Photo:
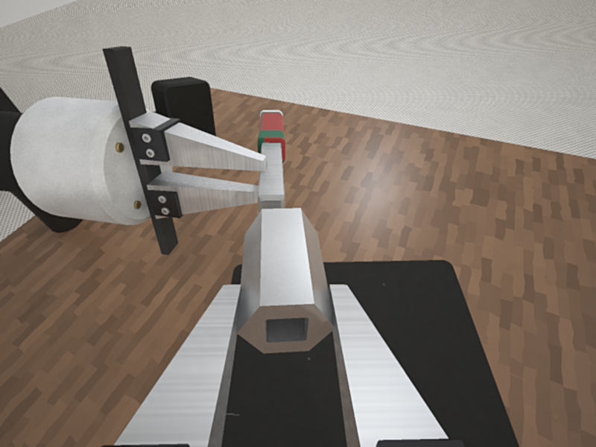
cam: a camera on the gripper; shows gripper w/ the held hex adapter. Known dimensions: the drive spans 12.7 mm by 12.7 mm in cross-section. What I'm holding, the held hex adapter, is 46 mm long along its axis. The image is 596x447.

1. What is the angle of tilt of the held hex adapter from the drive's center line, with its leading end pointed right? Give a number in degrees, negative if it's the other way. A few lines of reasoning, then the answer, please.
Leading end at (281,233)
30 mm back along its center line: (284,290)
If it were straight, that would be at (283,285)
The difference has a component of 0.8 px right
At about 2.89 px/mm, that's 0.8 / 2.89 = 0.3 mm
Its rear end leans asin(0.3 / 30) = 1° that way, so its leading end points left
Answer: -1
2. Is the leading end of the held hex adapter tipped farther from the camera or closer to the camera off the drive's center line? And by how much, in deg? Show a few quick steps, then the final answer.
If it were straight, the held hex adapter would be seen about 36° from end-on
It's seen about 42° from end-on
Its rear end leans 42 - 36 = 6° farther from the camera, so its leading end points closer to the camera
Answer: closer, 6 degrees
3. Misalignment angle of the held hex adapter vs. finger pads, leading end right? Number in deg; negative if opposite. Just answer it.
-3
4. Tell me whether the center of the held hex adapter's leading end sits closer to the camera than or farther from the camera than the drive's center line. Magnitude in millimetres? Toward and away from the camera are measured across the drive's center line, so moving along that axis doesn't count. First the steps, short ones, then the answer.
Leading end at (281,233), drive at (271,208)
Gap along the axis ≈ 18.9 mm
Pushed straight on, it lands at (280,209)
Its miss has a component of 1.2 px farther from the camera
Scale that way ≈ 1.8 px/mm
Offset = 1.2 / 1.8 = 0.7 mm
Answer: farther, 0.7 mm
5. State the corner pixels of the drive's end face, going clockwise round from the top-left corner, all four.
(259,199), (282,198), (282,217), (260,218)
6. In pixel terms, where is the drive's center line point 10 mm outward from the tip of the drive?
(271,220)
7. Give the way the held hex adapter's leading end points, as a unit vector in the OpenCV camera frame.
[-0.08, -0.64, 0.77]
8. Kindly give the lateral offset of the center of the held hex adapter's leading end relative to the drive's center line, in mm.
4.2 mm
